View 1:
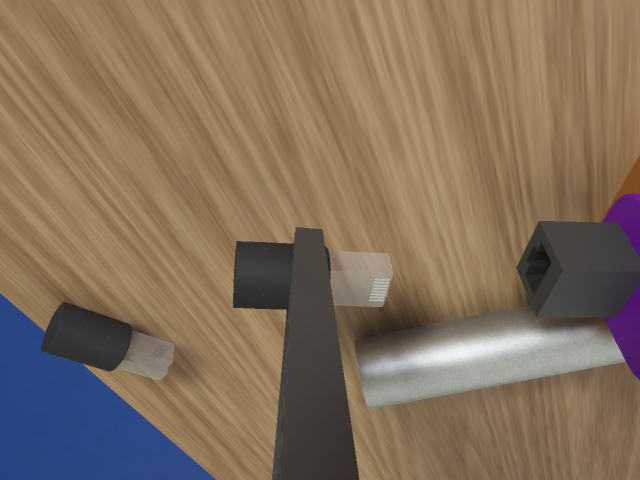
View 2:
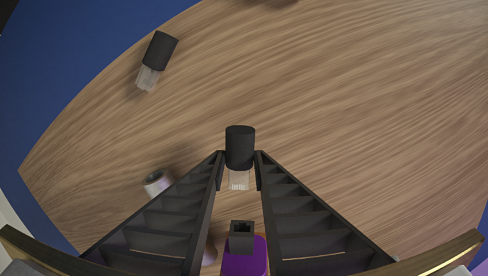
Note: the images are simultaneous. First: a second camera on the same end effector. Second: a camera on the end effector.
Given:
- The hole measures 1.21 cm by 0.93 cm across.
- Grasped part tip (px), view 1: (386, 280)
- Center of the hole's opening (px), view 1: (537, 269)
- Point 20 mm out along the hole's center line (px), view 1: (461, 268)
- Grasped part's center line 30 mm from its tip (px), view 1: (261, 275)
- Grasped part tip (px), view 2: (238, 186)
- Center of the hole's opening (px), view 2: (241, 228)
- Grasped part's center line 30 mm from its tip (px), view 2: (240, 140)
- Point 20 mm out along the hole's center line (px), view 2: (241, 207)
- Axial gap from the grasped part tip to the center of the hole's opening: 39.2 mm
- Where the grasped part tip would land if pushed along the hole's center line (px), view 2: (239, 231)
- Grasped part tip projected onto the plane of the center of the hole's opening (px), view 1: (540, 282)
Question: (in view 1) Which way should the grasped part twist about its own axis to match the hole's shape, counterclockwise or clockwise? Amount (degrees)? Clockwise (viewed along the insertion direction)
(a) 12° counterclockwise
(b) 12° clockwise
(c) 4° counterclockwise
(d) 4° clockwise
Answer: d
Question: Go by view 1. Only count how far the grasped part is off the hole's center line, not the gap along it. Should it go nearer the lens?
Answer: No
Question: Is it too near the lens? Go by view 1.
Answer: Yes
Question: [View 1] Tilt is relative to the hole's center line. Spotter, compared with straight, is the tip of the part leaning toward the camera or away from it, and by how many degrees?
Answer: Away from the camera, 2°
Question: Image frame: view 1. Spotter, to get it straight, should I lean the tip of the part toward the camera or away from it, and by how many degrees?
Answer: Toward the camera, 2°
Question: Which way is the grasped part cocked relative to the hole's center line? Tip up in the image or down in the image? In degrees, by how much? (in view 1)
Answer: Down, 2°
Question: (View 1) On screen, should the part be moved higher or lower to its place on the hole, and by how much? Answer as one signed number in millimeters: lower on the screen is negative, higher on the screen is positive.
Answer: +3.2 mm
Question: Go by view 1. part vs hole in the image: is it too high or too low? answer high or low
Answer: low
